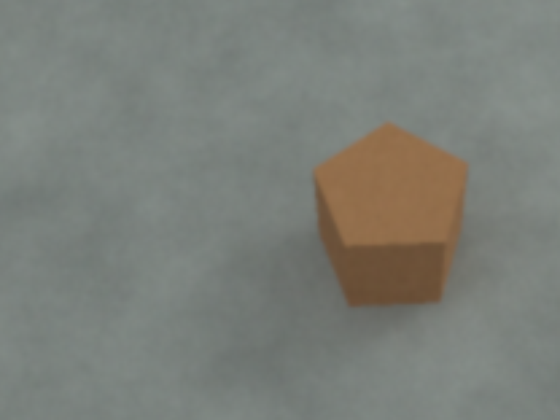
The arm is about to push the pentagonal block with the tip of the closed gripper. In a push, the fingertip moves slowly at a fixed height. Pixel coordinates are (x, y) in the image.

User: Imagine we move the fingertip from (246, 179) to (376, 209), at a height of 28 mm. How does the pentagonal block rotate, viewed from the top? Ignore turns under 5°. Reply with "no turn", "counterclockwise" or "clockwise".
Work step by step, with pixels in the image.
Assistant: In the image, it goes mostly right.
The center of mass is at (391, 220). Projected to the push's height, it's at (391, 208).
The push's line passes through the center of mass.
Pushing right, through the center of mass, slides it with almost no turn.
Answer: no turn
